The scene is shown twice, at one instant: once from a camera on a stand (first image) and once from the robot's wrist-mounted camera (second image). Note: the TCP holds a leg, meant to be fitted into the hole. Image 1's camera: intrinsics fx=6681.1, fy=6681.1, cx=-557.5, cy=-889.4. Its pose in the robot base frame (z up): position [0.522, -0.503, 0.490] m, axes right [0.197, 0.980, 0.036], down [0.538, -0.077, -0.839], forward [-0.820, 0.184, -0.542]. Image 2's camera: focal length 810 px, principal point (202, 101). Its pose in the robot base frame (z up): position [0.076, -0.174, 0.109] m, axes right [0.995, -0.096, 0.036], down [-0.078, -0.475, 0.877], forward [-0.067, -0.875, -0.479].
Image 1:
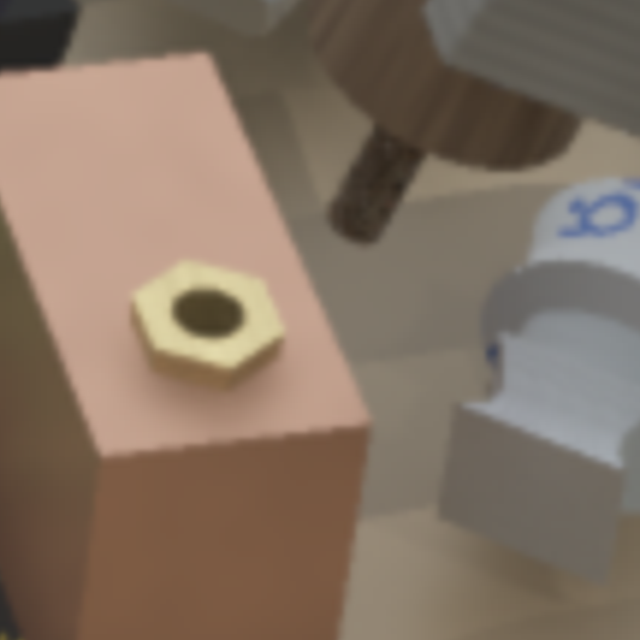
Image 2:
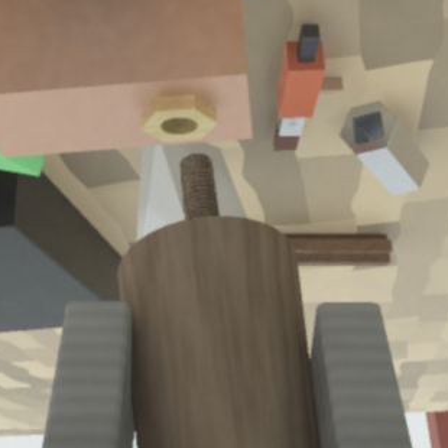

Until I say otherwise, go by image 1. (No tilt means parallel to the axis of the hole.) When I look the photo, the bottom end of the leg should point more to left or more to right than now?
right
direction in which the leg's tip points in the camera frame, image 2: [-0.09, -0.70, 0.70]
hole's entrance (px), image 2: (179, 126)
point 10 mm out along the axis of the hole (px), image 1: (218, 237)
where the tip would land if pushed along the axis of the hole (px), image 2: (193, 95)
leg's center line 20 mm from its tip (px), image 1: (434, 80)
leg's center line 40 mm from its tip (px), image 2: (220, 375)
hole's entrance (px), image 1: (208, 313)
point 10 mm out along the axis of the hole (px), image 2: (180, 172)
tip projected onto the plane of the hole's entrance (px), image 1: (337, 328)
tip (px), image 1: (352, 224)
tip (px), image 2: (195, 163)
